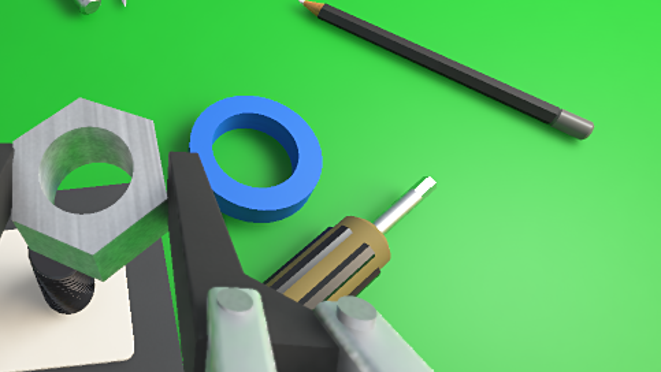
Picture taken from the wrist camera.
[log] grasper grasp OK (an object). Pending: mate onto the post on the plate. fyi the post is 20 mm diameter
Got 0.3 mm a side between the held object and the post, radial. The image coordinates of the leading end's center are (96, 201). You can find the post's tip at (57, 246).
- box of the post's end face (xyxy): [29, 219, 86, 276]
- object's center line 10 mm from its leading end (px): (90, 182)
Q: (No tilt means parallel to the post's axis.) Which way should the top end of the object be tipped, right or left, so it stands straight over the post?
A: It should be tipped right.
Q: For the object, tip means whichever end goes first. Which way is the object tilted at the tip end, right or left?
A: Right
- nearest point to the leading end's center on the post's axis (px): (36, 172)
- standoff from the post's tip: 51 mm
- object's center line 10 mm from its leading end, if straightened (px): (93, 182)
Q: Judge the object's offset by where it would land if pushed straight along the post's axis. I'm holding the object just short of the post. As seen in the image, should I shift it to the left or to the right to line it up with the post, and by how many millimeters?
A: To the left, 13 mm
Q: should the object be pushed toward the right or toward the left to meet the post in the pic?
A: toward the left
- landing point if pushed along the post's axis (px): (104, 272)
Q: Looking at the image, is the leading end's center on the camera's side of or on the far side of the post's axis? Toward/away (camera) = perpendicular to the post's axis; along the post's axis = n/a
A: camera's side
